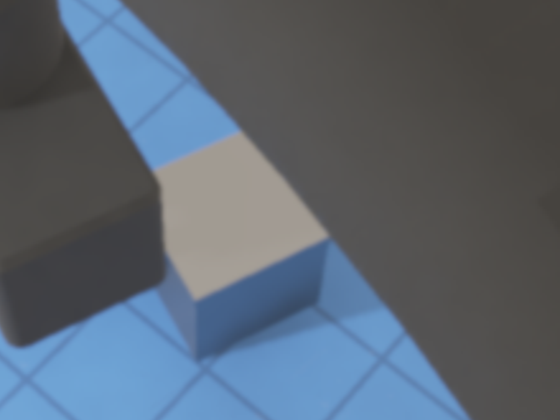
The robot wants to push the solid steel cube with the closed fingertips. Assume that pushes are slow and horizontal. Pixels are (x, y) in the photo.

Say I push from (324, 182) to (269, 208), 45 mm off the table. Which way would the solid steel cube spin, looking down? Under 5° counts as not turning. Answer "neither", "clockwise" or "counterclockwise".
neither
